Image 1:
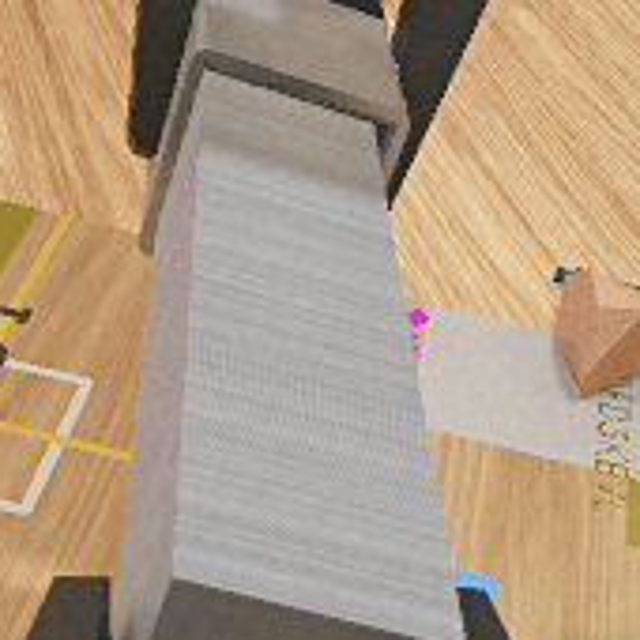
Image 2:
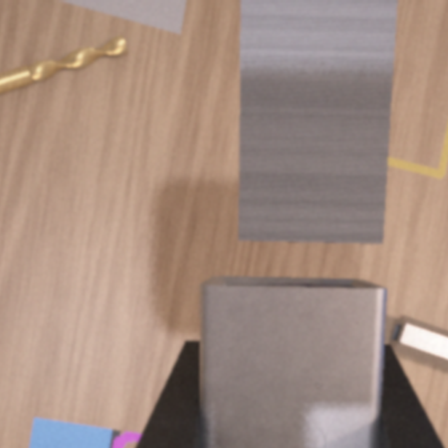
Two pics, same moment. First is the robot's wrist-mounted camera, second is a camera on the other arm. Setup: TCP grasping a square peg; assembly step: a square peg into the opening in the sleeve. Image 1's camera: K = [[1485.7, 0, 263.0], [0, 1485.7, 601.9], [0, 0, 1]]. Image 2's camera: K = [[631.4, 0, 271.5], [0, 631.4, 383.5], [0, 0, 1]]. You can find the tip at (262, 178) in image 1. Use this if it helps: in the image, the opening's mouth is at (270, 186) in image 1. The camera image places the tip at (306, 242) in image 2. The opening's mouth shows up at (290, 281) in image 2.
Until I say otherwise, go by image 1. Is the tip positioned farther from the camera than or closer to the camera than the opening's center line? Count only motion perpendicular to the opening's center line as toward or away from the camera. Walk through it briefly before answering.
Image 1: tip at (262, 178), opening at (270, 186)
Image 2: tip at (306, 242), opening at (290, 281)
Let g be the gap along the axis, d the offset away from image 1's camera, and s the offset to the right in image 1
s ≈ -1.1 mm
In image 1 it looks -1.0 mm out along the axis: 0.39 g + 0.92 d + 0.01 s = -1.0
In image 2 it looks 6.5 mm out along the axis: 1.0 g + 0.05 d - 0.02 s = 6.5
Solving: g = 6.7 mm, d = -3.9 mm
Answer: Closer

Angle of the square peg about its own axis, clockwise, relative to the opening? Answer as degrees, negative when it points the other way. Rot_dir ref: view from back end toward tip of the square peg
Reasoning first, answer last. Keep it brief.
Across its tip, its midline runs from (179, 152) to (343, 203)
Matched to the opening, that would run from (179, 152) to (343, 203)
So it's rolled about 0°
Answer: 0
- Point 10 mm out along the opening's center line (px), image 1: (271, 218)
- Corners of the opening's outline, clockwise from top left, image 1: (209, 70), (388, 128), (326, 290), (157, 241)
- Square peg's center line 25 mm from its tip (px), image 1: (263, 267)
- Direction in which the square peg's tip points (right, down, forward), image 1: [-0.01, -0.63, 0.78]
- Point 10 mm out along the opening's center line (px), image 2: (292, 222)
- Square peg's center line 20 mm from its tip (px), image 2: (310, 113)
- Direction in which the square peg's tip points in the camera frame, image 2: [-0.02, 0.98, 0.22]
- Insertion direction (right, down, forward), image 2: [-0.02, 0.98, 0.22]
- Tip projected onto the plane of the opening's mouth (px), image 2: (305, 283)
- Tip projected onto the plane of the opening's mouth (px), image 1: (261, 157)
